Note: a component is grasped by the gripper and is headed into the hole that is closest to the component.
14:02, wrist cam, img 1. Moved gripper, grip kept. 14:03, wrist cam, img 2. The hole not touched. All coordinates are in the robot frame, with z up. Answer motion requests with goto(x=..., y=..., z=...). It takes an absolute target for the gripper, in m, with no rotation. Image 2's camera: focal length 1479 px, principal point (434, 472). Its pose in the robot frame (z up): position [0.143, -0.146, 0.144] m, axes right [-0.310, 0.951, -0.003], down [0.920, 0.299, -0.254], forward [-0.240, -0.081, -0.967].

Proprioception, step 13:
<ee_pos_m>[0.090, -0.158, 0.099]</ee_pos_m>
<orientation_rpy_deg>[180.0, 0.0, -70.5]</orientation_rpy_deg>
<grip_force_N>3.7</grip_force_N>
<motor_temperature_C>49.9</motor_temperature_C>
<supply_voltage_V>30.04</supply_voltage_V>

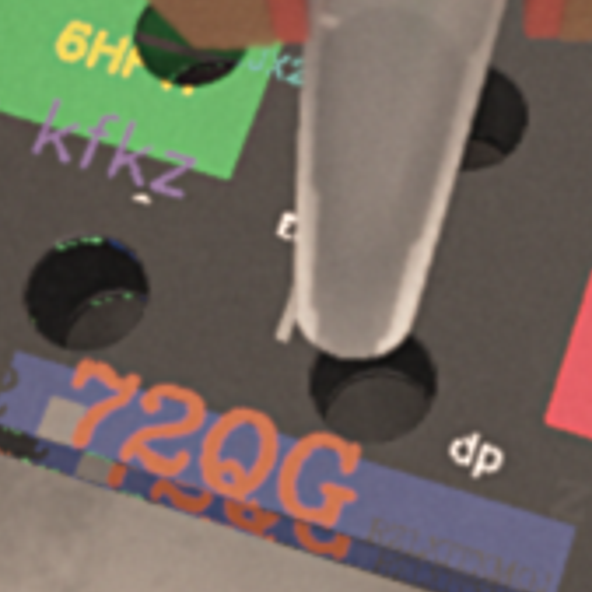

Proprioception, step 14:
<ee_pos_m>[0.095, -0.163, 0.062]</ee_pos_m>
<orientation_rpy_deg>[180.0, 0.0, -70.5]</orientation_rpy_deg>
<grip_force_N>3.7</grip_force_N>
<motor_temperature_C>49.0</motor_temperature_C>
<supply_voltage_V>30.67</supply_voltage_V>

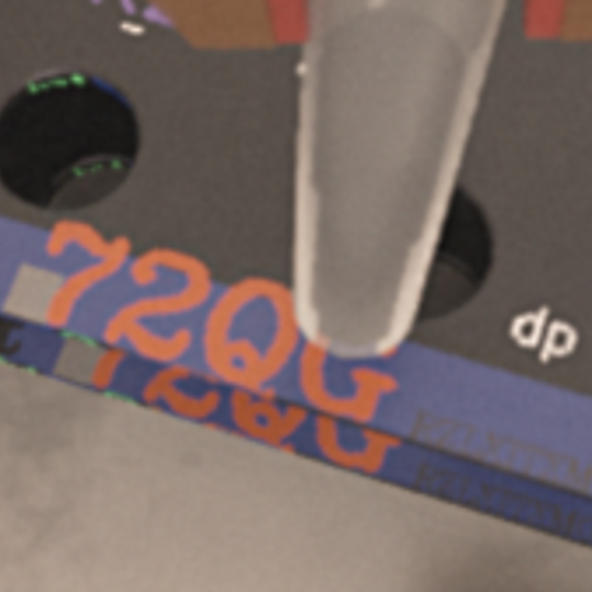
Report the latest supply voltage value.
30.67 V
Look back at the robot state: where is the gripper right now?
[0.095, -0.163, 0.062]
